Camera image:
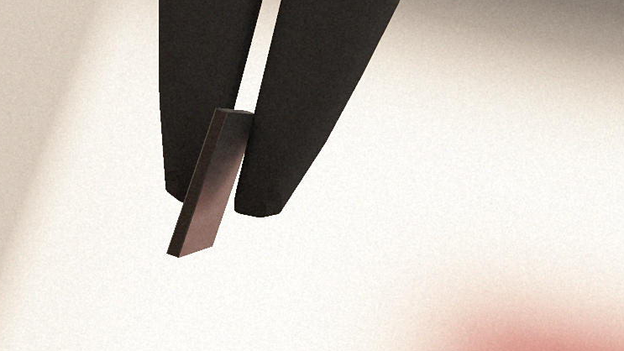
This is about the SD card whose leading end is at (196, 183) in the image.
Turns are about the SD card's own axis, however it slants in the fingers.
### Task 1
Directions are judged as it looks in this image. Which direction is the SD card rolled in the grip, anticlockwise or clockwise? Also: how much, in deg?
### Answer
Clockwise, 8 degrees
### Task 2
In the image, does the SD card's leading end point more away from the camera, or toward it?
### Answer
Toward
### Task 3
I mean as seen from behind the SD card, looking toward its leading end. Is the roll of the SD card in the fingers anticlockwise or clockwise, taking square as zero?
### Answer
Anticlockwise
